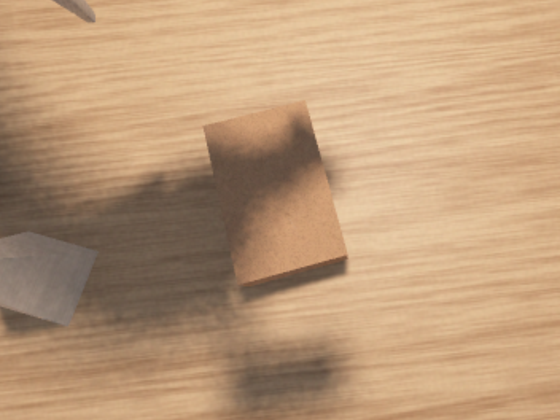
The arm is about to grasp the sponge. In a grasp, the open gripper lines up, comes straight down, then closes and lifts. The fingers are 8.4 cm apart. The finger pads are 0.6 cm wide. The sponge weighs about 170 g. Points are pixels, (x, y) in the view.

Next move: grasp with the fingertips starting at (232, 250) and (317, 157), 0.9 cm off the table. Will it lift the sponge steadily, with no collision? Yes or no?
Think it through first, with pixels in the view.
Way in: a finger hits the sponge at (314, 142).
Answer: No
